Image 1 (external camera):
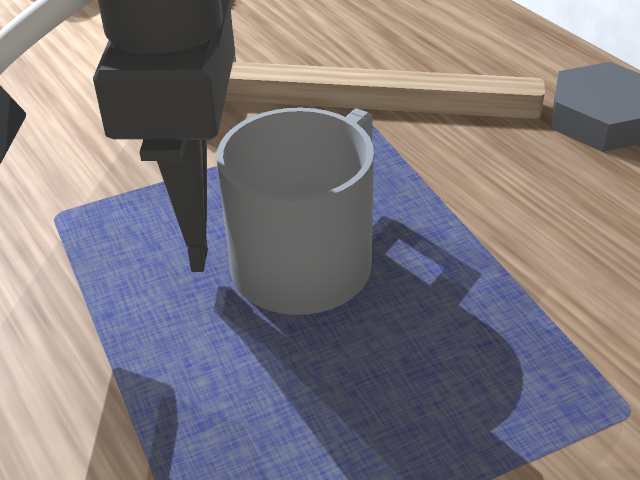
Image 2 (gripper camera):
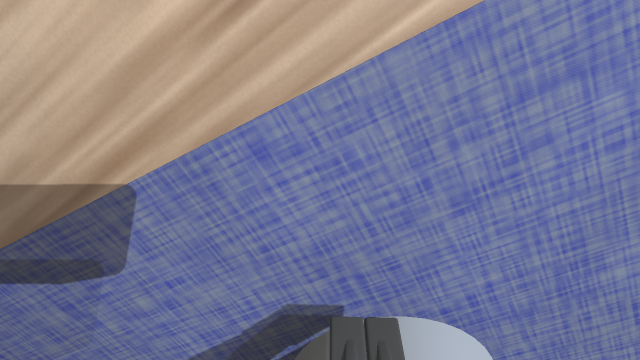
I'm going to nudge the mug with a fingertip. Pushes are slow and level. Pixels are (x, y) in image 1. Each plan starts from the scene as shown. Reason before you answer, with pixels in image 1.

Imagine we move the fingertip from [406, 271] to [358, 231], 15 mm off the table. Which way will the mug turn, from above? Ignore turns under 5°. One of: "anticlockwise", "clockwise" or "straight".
Center of mass: [304, 214]
Looking along the push, its line passes 29 mm right of the center of mass.
Pushing on the right turns it counterclockwise.
Answer: anticlockwise

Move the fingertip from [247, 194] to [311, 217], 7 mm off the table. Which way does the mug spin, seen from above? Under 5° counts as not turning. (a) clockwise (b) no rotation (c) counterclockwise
Center of mass: [304, 214]
Looking along the push, its line passes 26 mm left of the center of mass.
Pushing on the left turns it clockwise.
Answer: a
